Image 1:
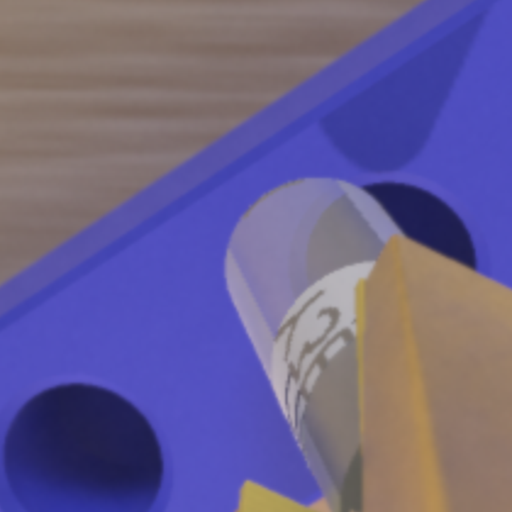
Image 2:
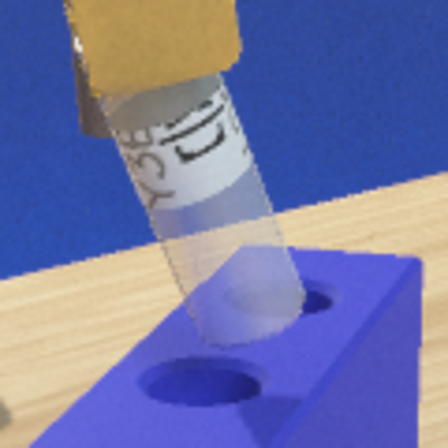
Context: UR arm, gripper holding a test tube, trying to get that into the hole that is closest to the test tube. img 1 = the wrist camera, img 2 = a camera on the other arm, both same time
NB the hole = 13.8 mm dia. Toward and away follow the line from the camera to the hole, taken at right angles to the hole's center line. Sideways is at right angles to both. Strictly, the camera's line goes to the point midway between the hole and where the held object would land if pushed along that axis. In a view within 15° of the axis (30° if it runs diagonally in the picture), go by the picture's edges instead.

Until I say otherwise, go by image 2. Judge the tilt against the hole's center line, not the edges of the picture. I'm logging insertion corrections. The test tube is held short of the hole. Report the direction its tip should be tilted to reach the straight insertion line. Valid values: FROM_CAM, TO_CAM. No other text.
TO_CAM

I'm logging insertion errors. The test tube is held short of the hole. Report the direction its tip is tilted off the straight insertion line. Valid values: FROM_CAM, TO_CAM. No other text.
FROM_CAM

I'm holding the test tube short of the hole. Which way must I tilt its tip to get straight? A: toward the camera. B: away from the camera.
A

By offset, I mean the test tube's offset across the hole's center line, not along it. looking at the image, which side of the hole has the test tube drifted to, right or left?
right

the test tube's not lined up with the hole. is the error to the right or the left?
to the right

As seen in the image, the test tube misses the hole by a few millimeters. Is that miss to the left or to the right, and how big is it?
To the right, 6.0 mm

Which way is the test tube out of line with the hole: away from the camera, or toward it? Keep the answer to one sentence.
It is out of line away from the camera.

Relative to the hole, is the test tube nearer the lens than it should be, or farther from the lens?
Farther

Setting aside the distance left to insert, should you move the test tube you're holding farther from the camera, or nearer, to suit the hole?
Nearer

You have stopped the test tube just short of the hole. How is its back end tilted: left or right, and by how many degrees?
Left, 19°
